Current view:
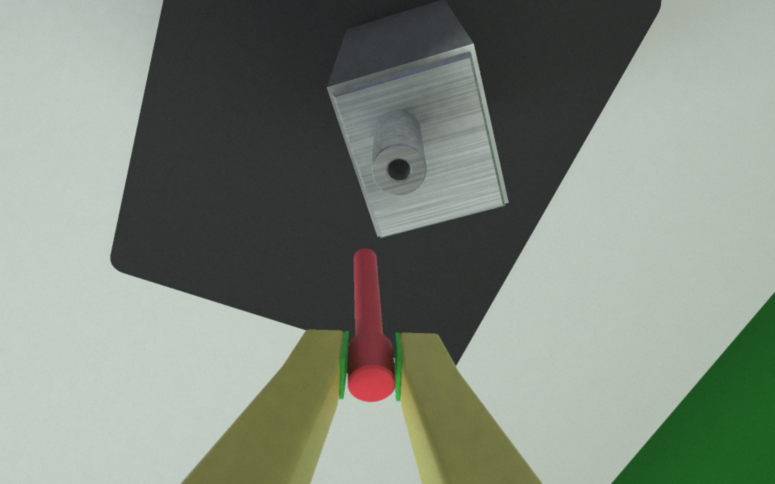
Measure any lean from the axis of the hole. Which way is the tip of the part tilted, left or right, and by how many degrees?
Left, 3 degrees

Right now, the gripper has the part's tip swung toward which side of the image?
Left

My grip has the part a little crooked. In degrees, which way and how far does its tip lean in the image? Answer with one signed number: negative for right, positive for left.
3°

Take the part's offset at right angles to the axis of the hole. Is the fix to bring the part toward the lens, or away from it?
Toward the lens, 20 mm.

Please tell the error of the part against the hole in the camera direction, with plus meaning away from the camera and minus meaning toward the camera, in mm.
+20 mm

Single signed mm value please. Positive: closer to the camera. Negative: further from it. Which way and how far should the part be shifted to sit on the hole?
20

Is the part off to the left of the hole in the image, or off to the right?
It's off to the left.
